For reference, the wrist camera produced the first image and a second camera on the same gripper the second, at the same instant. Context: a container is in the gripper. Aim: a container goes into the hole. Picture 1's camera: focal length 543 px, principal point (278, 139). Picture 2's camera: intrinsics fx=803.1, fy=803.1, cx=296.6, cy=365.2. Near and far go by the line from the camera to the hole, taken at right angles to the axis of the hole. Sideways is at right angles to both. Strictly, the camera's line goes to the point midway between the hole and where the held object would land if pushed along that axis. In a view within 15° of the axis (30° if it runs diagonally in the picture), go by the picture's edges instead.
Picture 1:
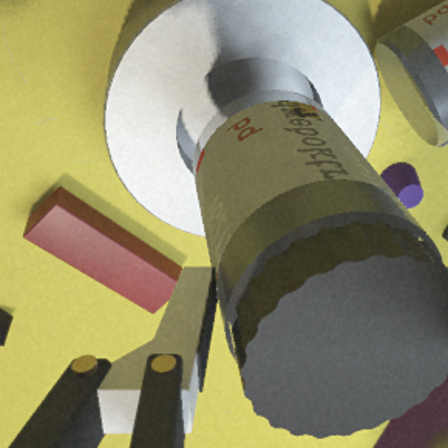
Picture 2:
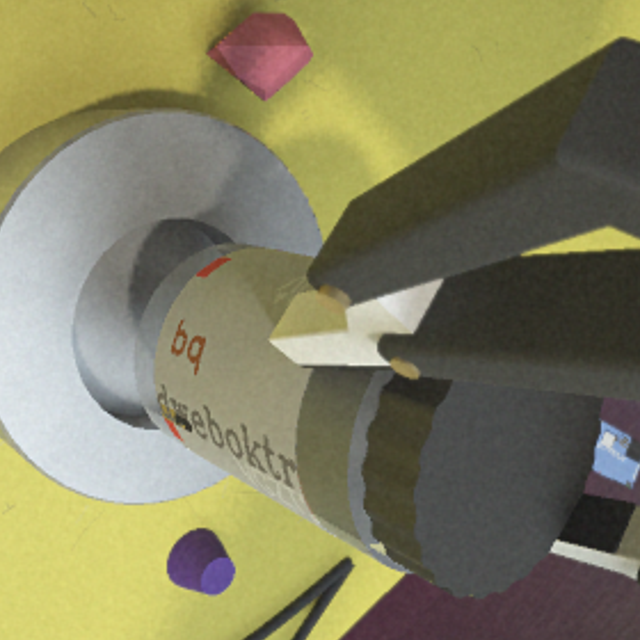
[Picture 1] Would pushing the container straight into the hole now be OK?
Yes. It's lined up and straight, so guide it straight in.
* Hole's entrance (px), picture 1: (252, 130)
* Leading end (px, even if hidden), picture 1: (268, 158)
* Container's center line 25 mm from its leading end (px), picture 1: (284, 193)
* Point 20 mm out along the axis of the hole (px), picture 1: (262, 152)
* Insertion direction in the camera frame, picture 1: [-0.23, -0.43, 0.87]
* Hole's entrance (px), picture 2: (175, 327)
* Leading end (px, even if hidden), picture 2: (225, 347)
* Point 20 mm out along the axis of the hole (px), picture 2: (212, 341)
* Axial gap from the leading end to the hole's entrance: 25.7 mm
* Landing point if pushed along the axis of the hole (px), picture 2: (176, 328)
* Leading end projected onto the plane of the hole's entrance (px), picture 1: (254, 130)
